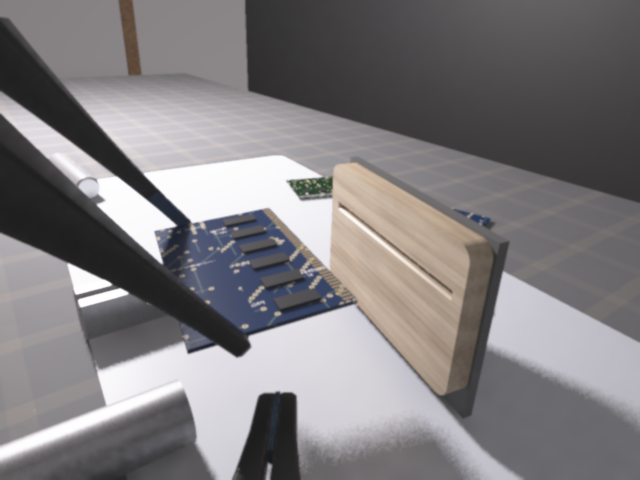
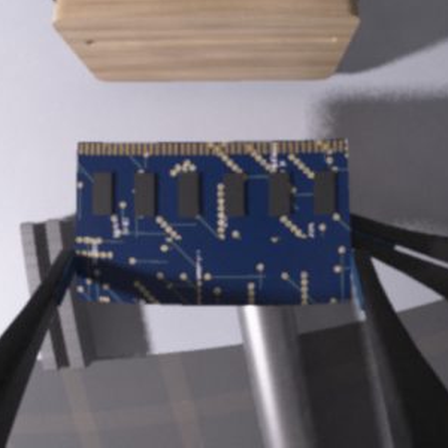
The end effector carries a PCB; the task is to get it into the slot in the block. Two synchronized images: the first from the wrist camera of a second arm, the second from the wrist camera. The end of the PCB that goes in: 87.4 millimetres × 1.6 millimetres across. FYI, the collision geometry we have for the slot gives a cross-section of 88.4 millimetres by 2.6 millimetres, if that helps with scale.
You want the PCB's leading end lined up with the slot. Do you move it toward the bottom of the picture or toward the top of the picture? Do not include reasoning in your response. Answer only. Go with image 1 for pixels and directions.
Down

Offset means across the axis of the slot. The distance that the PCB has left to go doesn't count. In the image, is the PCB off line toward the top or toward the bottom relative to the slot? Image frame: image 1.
Toward the top

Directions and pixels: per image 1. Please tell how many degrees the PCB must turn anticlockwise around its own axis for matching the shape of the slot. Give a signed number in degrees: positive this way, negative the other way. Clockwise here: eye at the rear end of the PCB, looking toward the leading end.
-2

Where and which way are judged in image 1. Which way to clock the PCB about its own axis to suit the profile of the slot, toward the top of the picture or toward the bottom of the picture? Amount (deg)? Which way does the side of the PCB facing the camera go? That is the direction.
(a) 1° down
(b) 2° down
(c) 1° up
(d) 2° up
b

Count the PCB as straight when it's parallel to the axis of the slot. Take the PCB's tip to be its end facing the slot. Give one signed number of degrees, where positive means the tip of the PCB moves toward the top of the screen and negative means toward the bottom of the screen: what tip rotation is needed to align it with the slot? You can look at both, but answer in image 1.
-4

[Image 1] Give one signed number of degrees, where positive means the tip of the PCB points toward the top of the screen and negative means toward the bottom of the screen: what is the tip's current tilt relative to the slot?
4

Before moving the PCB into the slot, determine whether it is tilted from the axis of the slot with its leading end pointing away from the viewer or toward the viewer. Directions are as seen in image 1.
Toward

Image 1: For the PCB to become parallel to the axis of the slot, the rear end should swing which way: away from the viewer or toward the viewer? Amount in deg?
2° toward

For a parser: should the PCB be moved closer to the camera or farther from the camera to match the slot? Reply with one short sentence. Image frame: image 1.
It should be moved farther from the camera.
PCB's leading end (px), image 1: (304, 245)
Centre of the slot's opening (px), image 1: (384, 241)
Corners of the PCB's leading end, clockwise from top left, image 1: (270, 208), (354, 295), (354, 300), (271, 211)
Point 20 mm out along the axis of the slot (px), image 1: (342, 249)
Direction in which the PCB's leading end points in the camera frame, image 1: [0.91, -0.21, 0.35]
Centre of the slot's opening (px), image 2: (208, 40)
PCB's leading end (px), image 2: (208, 142)
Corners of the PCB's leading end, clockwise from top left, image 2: (83, 142), (340, 138), (339, 139), (85, 142)
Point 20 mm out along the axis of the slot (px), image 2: (207, 95)
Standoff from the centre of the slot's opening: 37.1 mm
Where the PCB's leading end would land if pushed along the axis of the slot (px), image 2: (210, 34)
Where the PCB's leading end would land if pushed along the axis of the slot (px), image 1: (386, 231)
